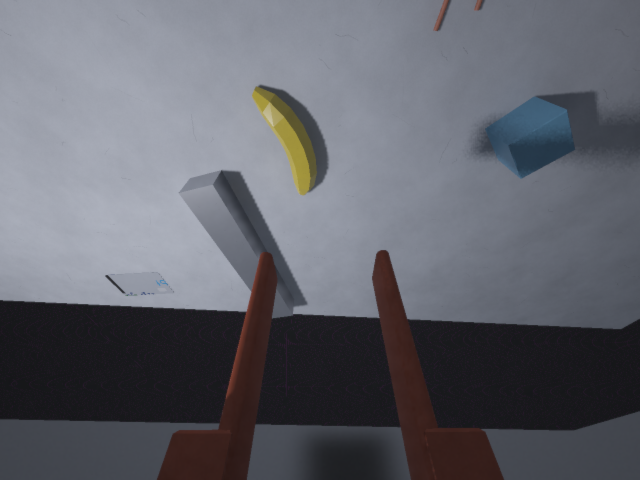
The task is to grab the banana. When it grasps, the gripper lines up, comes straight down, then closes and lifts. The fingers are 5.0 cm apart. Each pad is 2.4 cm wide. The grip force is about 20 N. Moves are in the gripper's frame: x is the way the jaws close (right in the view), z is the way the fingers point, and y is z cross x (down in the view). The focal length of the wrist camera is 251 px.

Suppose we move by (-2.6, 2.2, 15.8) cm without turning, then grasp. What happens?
It's held firmly, and lifts cleanly.

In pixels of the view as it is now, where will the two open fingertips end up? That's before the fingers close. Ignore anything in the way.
(273, 166) and (321, 165)

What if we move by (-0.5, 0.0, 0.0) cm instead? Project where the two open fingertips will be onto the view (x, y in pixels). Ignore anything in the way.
(266, 266) and (364, 265)

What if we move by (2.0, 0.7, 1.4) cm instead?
(315, 255) and (403, 254)

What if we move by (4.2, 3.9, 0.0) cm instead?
(352, 307) and (434, 306)

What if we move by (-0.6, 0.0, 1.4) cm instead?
(267, 248) and (357, 246)

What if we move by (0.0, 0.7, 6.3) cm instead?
(288, 206) and (358, 205)

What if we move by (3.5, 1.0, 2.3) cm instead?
(341, 248) and (424, 246)

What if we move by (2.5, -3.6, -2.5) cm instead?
(323, 249) and (471, 246)

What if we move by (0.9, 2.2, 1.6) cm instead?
(298, 270) and (380, 269)
